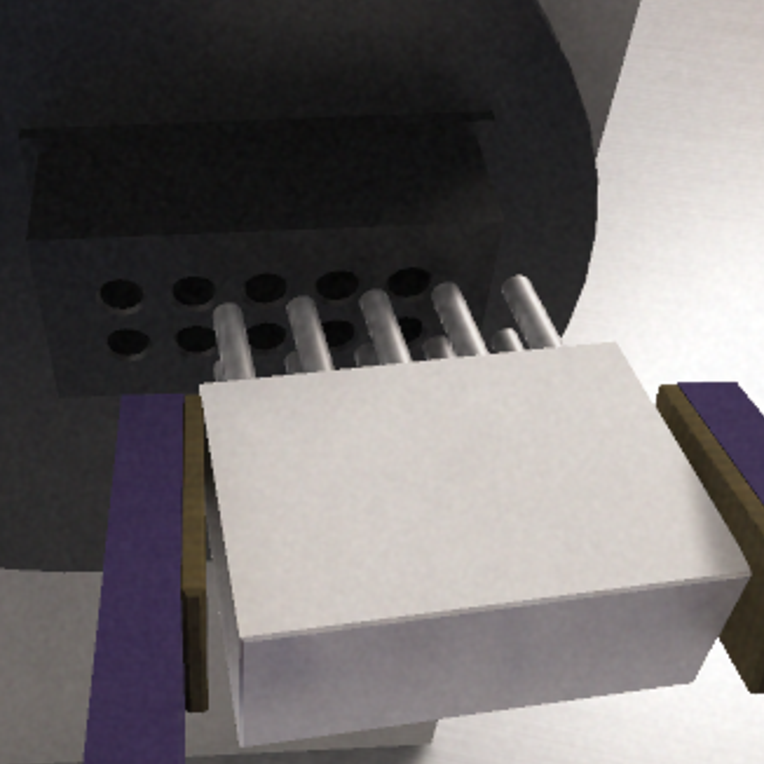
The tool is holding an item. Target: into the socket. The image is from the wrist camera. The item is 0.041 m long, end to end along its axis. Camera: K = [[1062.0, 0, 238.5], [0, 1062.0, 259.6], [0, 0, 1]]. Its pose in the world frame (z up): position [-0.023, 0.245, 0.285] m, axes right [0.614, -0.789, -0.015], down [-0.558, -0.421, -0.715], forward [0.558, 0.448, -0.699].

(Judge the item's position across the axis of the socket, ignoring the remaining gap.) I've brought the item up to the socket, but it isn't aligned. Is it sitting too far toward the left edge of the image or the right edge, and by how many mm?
The right edge, 11.4 mm
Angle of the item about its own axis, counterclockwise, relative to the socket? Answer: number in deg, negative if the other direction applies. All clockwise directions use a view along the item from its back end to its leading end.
-1
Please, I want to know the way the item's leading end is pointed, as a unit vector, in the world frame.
[0.69, 0.72, -0.08]
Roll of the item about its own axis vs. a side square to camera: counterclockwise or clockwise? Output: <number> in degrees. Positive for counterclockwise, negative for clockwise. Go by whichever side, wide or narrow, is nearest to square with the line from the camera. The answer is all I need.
-18
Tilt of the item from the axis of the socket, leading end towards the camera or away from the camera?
away
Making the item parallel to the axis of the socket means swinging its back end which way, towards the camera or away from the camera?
away
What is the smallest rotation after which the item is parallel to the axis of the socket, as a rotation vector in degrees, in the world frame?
[3, -3, -6]
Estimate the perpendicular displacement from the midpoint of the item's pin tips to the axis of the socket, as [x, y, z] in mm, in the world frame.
[-7.4, 8.7, -0.9]
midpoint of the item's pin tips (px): [370, 327]
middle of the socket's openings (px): [265, 316]
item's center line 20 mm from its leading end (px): [419, 468]
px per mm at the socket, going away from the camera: 6.0
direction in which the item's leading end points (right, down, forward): [-0.14, -0.63, 0.76]
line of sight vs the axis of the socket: 47°
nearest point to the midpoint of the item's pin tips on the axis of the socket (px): [267, 336]
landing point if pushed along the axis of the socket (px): [366, 306]
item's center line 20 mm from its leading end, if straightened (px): [397, 479]
